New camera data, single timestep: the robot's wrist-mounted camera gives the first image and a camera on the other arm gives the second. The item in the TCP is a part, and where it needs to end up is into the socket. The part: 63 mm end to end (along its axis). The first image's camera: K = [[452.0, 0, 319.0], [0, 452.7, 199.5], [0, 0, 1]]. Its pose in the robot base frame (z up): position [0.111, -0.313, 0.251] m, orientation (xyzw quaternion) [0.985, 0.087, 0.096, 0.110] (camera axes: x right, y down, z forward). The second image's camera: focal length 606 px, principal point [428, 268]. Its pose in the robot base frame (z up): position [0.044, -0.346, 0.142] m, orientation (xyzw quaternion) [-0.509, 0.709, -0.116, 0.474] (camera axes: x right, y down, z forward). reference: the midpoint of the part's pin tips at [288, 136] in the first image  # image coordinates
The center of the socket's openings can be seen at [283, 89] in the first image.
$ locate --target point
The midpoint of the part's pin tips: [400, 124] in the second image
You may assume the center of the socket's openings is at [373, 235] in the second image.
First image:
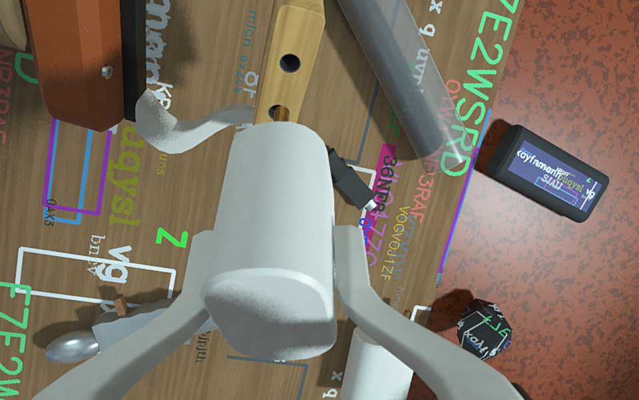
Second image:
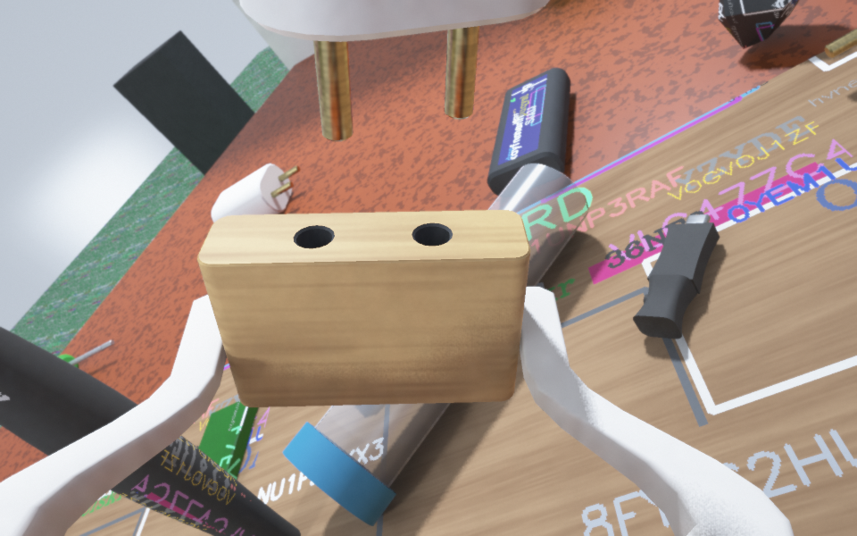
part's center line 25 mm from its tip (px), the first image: [283, 195]
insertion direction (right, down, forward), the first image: [-0.04, -0.72, 0.69]
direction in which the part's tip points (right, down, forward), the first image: [0.00, -0.74, 0.68]
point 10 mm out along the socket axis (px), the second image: [368, 180]
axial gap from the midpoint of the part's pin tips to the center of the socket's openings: 17.6 mm
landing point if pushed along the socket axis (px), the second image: [404, 225]
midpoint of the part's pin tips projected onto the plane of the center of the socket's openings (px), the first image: [288, 103]
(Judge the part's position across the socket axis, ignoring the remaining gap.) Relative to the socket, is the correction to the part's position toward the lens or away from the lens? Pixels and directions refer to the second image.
Toward the lens
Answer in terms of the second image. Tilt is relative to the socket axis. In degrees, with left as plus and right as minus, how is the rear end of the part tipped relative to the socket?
-2°
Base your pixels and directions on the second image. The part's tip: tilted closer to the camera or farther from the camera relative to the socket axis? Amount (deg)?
2° farther
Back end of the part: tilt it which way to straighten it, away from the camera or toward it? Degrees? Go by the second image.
Away from the camera, 2°
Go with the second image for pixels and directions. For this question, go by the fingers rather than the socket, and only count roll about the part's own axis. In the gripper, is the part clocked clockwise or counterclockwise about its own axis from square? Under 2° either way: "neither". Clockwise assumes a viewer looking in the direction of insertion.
counterclockwise
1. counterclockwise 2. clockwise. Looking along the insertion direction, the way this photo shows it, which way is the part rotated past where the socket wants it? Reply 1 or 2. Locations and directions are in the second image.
1
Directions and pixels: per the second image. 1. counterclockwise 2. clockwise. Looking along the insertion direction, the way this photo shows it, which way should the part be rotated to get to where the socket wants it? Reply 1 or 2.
2
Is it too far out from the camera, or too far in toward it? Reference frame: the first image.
Too far out from the camera, 5.4 mm.
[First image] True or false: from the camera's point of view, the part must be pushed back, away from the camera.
False
